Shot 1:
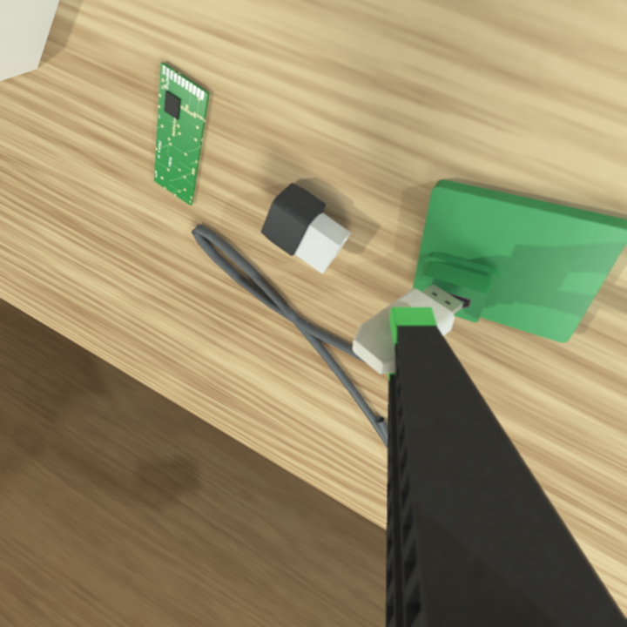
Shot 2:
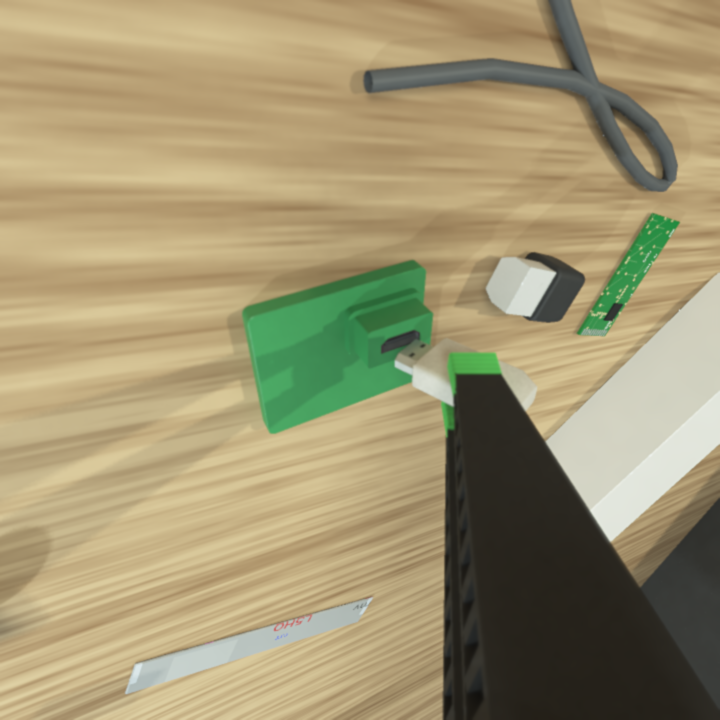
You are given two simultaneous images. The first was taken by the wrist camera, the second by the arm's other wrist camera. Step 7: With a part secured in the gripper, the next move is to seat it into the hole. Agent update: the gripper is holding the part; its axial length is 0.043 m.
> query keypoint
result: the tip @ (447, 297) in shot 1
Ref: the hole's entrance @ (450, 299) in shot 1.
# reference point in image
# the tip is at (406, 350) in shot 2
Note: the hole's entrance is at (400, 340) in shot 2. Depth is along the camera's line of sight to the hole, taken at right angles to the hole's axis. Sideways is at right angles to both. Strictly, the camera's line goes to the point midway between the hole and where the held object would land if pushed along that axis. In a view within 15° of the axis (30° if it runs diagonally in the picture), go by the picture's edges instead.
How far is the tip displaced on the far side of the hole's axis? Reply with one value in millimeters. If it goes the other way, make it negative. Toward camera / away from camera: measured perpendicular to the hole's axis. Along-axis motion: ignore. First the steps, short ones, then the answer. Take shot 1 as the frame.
Shot 1: tip at (447, 297), hole at (450, 299)
Shot 2: tip at (406, 350), hole at (400, 340)
Let g be the gap along the axis, d the offset away from shot 1's camera, and s the offset to the right in shot 1
s ≈ -1.3 mm
In shot 1 it looks -0.3 mm out along the axis: 0.66 g + 0.75 d = -0.3
In shot 2 it looks 4.0 mm out along the axis: 0.75 g - 0.5 d - 0.43 s = 4.0
Solving: g = 2.7 mm, d = -2.8 mm
Answer: -2.8

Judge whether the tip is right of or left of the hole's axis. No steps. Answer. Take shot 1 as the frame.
left

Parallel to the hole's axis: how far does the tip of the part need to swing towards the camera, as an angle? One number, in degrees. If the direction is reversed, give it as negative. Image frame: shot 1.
-5
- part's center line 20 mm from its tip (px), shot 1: (412, 323)
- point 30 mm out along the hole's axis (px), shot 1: (427, 351)
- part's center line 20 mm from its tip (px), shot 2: (457, 374)
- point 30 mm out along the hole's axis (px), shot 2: (452, 395)
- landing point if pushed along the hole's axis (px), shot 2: (402, 346)
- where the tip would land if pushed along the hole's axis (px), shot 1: (449, 293)

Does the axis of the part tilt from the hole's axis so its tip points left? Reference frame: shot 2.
yes
